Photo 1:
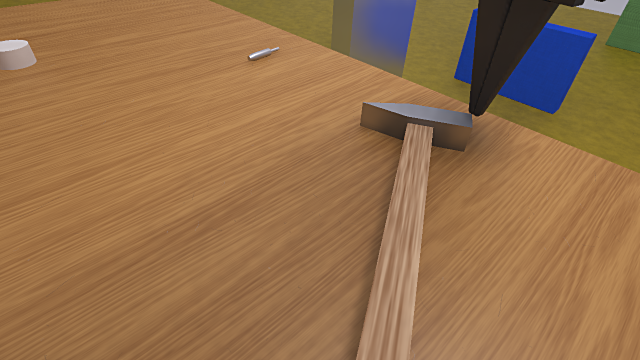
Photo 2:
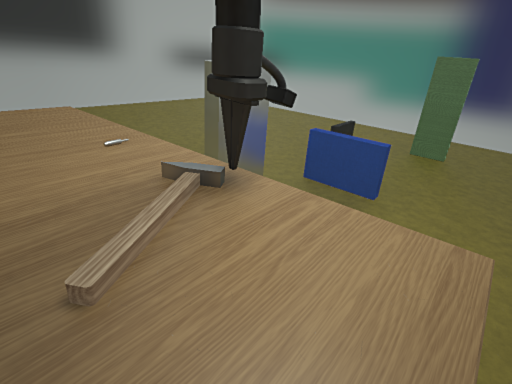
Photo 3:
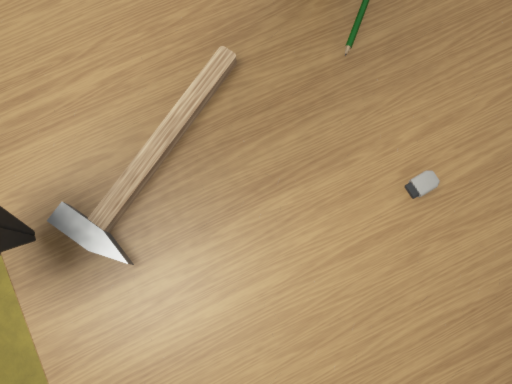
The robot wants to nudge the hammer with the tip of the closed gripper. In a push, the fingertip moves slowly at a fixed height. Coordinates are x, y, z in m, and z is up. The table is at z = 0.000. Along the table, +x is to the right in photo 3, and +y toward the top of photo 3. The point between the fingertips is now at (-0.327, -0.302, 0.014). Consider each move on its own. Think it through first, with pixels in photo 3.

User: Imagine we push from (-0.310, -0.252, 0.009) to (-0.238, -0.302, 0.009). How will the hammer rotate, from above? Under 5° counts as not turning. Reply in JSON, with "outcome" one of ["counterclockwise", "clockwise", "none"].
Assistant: Center of mass: (99, 218)
Path: (54, 190) to (119, 236)
Looking along the push, its line passes 0.003 m right of the center of mass.
The fingertip meets that side 44° from head-on, so it slides along it, and the force ends up right of the center of mass.
That turns it counterclockwise.
Answer: {"outcome": "counterclockwise"}

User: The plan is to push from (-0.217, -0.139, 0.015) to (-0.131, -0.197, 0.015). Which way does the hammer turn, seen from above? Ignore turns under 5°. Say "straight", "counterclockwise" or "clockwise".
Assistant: Center of mass: (99, 218)
Path: (146, 89) to (222, 139)
Looking along the push, its line passes 0.143 m left of the center of mass.
Pushing on the left turns it clockwise.
Answer: clockwise

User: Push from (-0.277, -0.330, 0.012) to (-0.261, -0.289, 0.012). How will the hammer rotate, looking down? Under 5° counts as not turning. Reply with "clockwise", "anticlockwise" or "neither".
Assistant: Center of mass: (99, 218)
Path: (78, 264) to (97, 223)
The line of the push goes through the center of mass.
That leaves almost no lever to turn it.
Answer: neither

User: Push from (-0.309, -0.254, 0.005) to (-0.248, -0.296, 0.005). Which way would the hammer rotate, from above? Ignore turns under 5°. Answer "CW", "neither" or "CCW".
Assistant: Center of mass: (99, 218)
Path: (57, 193) to (111, 231)
Looking along the push, its line passes 0.004 m right of the center of mass.
The fingertip meets that side 35° from head-on, so it slides along it, and the force ends up right of the center of mass.
That turns it counterclockwise.
Answer: CCW

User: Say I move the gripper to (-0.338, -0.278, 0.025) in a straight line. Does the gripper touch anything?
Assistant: Path of the gripper's tip: (31, 236) to (17, 211)
Height above the table: 0.014 m to 0.025 m
Nothing is in the way.
Answer: No.
